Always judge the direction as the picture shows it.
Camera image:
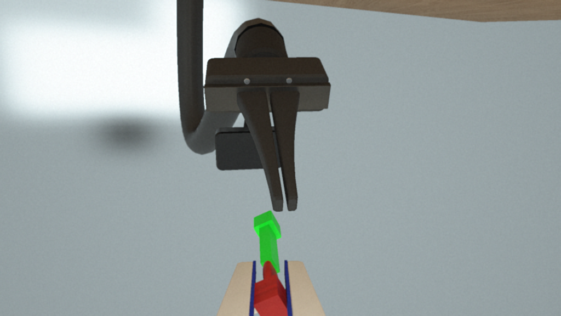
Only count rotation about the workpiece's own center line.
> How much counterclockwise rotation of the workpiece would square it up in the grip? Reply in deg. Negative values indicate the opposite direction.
-25
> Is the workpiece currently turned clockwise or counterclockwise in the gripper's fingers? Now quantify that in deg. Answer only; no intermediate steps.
counterclockwise, 25 degrees
